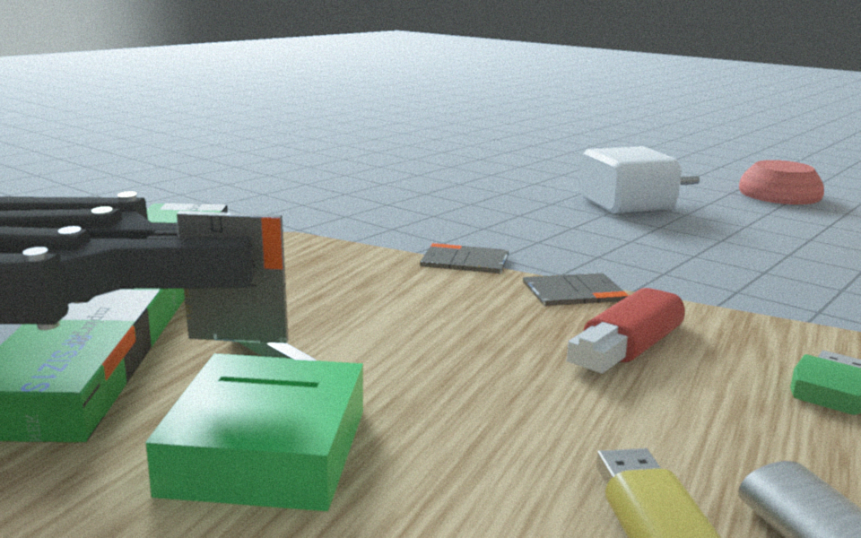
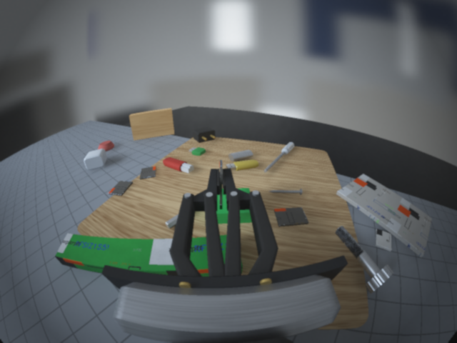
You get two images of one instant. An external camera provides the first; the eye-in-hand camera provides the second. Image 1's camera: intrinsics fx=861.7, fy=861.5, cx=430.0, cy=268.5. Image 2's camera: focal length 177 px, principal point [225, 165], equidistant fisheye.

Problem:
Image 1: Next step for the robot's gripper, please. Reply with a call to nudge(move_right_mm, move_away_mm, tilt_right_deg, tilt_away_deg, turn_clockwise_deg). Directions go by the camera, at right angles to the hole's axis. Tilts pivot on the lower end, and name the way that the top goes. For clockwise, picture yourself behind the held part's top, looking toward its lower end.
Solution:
nudge(6.6, -2.1, 1, 3, 1)
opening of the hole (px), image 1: [268, 381]
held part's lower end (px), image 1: [238, 340]
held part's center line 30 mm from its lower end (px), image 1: [229, 222]
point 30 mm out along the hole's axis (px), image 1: [263, 266]
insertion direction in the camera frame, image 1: [-0.02, 0.94, 0.34]
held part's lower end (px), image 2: [220, 196]
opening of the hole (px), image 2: [220, 201]
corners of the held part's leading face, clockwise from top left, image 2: [219, 189], [221, 189], [222, 205], [219, 205]
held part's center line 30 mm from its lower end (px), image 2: [221, 168]
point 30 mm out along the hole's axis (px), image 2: [219, 175]
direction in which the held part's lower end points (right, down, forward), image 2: [-0.03, 0.88, 0.47]
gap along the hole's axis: 11 mm
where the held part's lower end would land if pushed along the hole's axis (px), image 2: [221, 205]
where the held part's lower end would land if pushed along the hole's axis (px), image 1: [240, 380]
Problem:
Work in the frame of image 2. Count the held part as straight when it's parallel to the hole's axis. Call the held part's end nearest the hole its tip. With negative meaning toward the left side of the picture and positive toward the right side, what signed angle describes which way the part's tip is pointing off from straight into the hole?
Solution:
-2.7°
